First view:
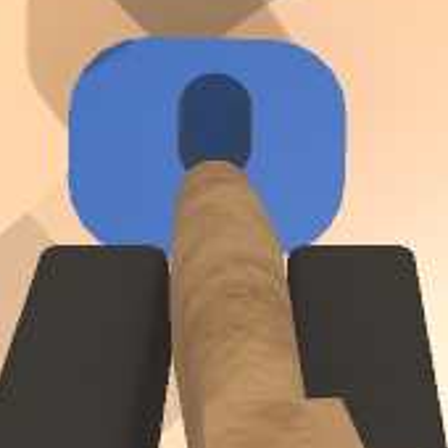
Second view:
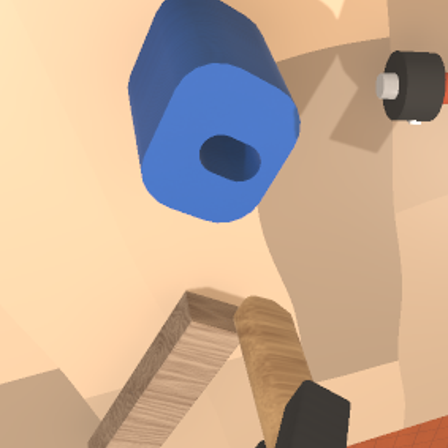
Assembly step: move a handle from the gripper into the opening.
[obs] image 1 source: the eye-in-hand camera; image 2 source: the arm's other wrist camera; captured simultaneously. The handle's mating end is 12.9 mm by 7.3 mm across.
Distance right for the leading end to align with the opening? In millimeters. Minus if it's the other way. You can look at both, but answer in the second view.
+3.6
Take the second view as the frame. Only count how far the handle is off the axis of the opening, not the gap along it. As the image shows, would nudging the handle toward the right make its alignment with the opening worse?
No
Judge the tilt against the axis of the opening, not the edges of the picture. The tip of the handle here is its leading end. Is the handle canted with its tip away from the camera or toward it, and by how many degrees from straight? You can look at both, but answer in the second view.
Tip toward the camera, 2.0°
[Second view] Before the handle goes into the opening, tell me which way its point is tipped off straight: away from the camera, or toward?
Toward
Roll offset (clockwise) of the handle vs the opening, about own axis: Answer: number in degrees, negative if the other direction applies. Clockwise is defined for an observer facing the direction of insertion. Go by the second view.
-1.1
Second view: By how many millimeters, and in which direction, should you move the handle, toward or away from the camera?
2.9 mm away from the camera
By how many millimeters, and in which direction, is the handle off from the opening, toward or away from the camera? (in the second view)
2.9 mm toward the camera
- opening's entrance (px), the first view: (214, 127)
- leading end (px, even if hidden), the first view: (214, 221)
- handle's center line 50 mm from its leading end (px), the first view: (238, 371)
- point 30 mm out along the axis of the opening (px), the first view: (214, 146)
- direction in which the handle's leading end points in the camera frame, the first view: [-0.10, -0.01, 1.00]
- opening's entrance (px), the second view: (230, 159)
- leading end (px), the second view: (259, 305)
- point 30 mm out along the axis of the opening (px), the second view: (252, 228)
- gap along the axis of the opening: 57.9 mm
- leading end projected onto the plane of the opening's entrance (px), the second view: (214, 152)
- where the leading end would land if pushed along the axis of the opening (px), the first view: (215, 157)
